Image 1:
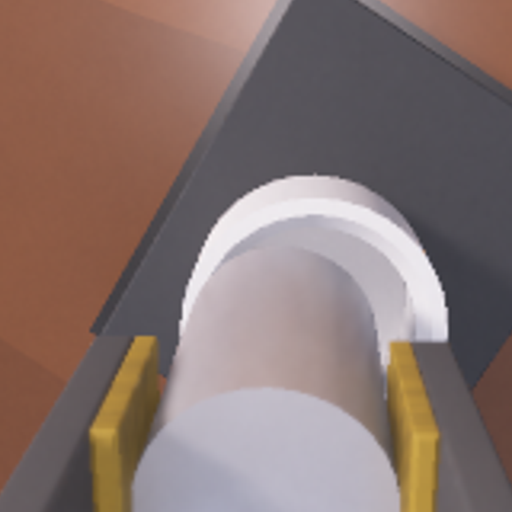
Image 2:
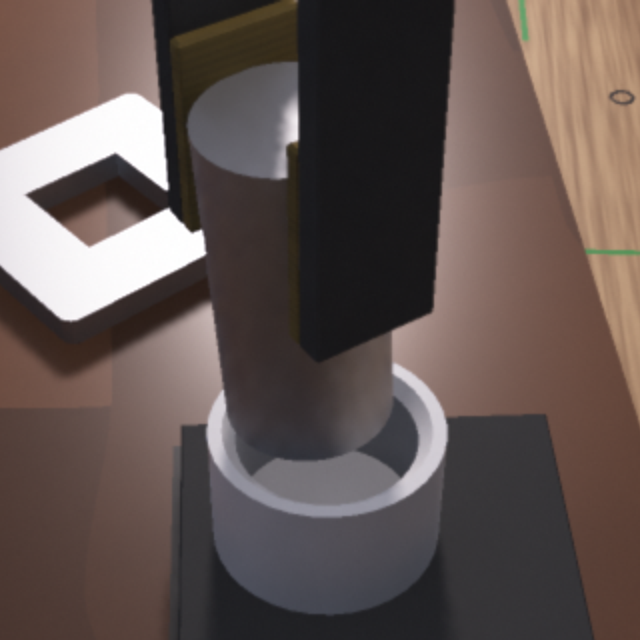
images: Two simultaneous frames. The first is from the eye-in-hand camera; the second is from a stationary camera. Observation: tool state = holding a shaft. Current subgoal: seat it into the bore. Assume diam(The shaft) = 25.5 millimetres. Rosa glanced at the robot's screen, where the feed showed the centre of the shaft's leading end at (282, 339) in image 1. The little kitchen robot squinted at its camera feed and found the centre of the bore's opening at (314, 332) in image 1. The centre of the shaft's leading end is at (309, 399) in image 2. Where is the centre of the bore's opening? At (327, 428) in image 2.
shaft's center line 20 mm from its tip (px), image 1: (277, 393)
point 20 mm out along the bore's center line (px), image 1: (316, 375)
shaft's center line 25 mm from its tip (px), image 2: (299, 273)
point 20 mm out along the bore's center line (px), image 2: (328, 328)
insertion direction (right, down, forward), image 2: [0.00, 0.69, 0.72]
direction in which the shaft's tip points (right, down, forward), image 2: [0.06, 0.67, 0.74]
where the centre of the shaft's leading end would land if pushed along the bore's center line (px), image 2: (309, 411)
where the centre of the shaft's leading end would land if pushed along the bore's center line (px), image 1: (282, 334)

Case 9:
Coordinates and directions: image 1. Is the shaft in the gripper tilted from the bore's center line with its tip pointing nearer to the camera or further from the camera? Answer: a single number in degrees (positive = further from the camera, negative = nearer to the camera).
-3

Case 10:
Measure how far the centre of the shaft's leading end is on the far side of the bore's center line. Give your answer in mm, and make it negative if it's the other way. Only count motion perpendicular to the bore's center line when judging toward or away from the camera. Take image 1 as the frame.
0

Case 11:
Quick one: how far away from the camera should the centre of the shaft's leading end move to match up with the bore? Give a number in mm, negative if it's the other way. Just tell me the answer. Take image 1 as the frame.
0

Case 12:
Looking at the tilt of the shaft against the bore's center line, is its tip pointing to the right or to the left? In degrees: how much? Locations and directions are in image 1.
1° right

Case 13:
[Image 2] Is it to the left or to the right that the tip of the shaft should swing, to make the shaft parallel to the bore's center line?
left

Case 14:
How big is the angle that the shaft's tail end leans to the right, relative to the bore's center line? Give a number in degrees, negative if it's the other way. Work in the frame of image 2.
-3
